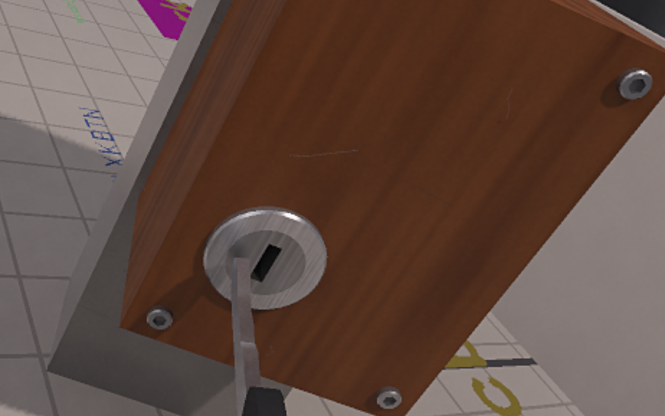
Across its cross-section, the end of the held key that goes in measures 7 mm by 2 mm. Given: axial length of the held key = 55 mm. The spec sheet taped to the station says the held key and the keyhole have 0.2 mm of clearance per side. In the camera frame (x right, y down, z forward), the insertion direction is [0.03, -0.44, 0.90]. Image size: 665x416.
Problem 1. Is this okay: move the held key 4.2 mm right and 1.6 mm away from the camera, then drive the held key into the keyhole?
Not yet. Roll the held key 17 degrees clockwise, as seen from its tail end. Then make that move, and slide it straight in.
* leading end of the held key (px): (239, 263)
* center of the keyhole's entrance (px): (265, 263)
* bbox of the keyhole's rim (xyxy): [248, 243, 282, 282]
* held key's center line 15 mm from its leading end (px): (244, 327)
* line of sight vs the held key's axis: 36 degrees
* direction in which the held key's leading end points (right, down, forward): [0.03, -0.41, 0.91]
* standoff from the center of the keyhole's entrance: 1.7 mm
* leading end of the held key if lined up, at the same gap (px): (266, 269)
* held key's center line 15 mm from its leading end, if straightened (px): (243, 330)
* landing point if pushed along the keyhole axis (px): (238, 257)
